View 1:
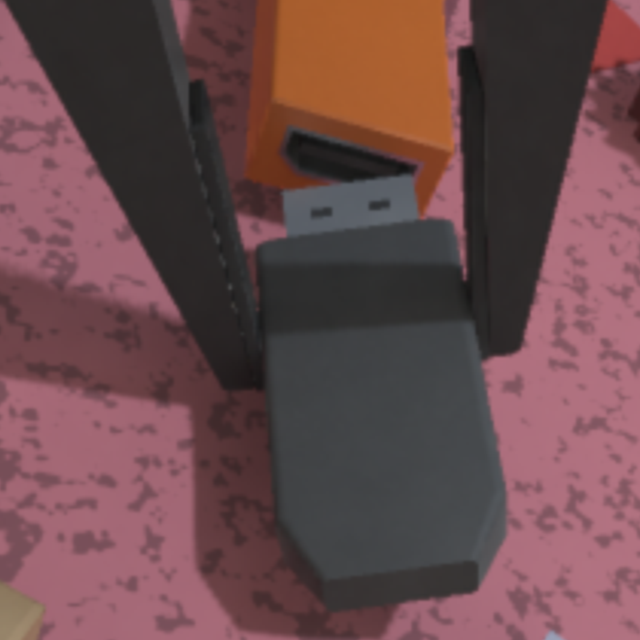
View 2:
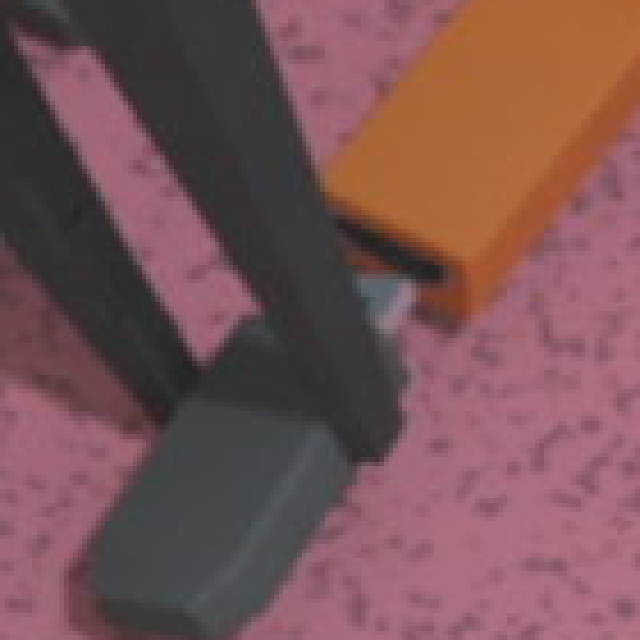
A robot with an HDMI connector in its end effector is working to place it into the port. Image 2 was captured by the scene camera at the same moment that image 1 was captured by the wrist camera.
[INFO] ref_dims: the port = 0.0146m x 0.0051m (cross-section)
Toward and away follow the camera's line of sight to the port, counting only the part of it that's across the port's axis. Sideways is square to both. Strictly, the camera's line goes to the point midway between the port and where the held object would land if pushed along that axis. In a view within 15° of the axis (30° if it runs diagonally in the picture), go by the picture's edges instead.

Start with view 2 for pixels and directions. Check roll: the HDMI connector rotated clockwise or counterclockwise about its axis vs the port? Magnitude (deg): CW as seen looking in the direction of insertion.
24.0 degrees counterclockwise

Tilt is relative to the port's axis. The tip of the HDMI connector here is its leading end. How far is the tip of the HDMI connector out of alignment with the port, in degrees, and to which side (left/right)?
5.5 degrees, left

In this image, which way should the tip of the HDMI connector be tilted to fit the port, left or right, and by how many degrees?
Right, 5.5 degrees
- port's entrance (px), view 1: (348, 165)
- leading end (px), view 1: (348, 196)
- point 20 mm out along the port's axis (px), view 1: (348, 292)
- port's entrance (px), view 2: (390, 254)
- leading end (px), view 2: (365, 285)
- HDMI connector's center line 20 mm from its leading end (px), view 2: (281, 417)
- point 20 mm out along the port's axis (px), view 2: (291, 376)
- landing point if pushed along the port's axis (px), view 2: (391, 254)
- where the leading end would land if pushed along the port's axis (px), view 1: (348, 165)
